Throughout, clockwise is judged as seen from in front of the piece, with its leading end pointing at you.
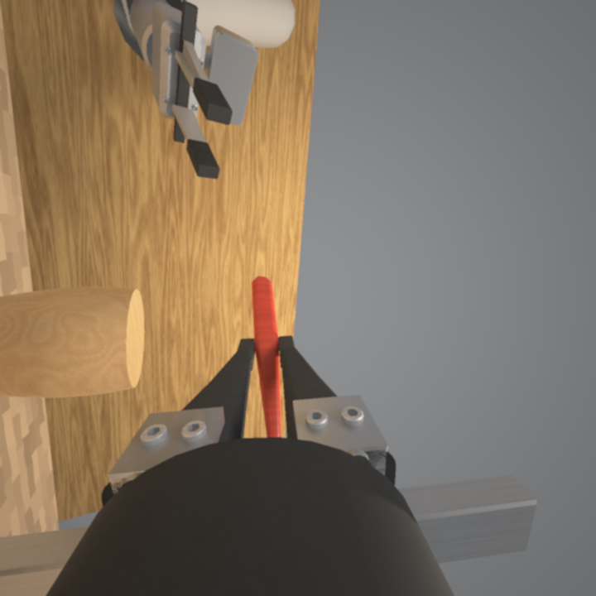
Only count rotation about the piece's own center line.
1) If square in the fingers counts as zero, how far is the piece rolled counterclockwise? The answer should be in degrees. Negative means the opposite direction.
+16
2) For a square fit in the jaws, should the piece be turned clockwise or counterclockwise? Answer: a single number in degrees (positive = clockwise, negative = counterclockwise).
+16
